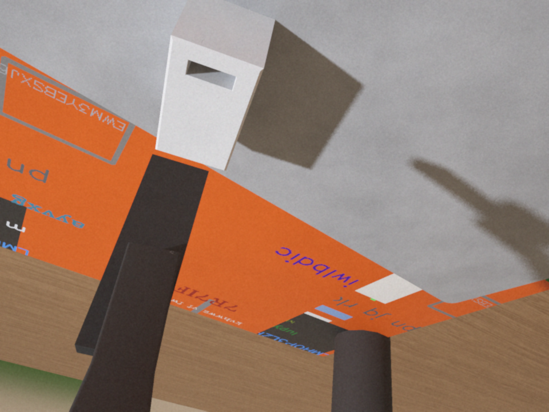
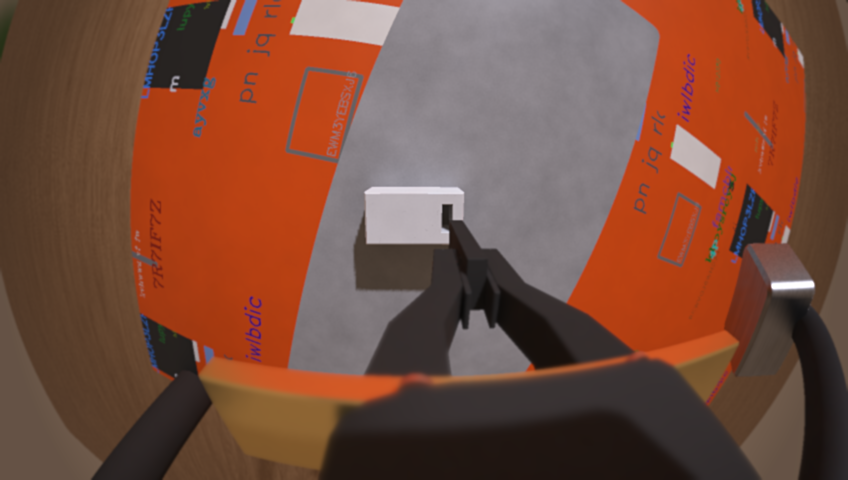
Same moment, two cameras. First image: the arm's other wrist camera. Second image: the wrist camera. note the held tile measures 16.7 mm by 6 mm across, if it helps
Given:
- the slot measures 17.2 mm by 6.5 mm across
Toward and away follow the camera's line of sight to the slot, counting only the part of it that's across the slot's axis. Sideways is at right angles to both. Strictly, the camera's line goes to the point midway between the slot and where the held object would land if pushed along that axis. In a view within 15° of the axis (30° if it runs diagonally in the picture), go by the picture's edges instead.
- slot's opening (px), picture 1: x=210, y=76
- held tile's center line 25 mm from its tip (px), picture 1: x=154, y=240
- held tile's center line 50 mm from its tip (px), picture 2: x=473, y=278
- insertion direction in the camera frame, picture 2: [0.00, -0.27, 0.96]
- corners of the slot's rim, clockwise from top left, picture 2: x=441, y=204, x=452, y=204, x=451, y=232, x=441, y=232
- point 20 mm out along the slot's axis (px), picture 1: x=197, y=114
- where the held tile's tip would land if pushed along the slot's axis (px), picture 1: x=211, y=76
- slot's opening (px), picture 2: x=447, y=218
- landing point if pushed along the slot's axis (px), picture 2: x=447, y=218
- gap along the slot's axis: 43.6 mm
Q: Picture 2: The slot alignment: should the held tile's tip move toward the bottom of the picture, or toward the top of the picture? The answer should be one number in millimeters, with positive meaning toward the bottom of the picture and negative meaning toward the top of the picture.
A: -0.2
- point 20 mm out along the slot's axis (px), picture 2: x=450, y=225
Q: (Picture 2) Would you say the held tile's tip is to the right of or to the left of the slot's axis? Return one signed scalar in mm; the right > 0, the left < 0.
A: 0.0
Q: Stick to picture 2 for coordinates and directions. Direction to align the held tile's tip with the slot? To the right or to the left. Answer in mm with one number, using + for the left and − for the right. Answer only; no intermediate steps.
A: 0.0
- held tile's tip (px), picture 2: x=455, y=237
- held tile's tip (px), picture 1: x=179, y=168
